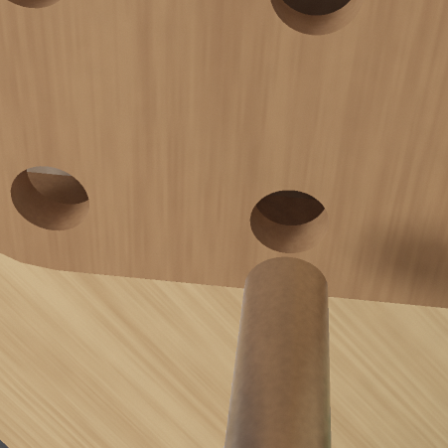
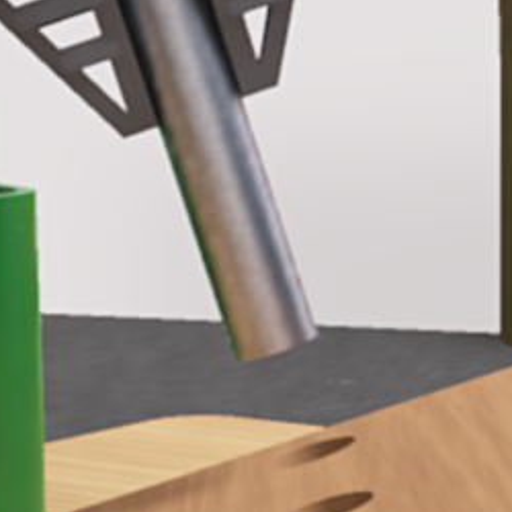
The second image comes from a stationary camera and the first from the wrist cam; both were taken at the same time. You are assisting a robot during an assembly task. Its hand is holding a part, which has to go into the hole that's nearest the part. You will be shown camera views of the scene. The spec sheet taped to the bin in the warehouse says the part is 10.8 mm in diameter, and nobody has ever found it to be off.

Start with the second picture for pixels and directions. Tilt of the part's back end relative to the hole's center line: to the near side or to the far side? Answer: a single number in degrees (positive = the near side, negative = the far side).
0
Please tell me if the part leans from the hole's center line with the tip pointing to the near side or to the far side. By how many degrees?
0°
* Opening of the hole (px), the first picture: (289, 222)
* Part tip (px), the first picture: (286, 289)
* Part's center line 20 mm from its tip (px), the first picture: (279, 420)
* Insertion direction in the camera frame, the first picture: [0.05, -0.52, 0.85]
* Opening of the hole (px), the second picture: (311, 452)
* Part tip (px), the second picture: (276, 346)
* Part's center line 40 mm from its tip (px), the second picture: (173, 30)
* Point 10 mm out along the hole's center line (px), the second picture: (286, 377)
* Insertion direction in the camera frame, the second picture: [0.32, 0.93, 0.20]
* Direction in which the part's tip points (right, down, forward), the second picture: [0.32, 0.93, 0.20]
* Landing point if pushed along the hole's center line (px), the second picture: (311, 452)
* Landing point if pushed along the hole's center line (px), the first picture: (289, 222)
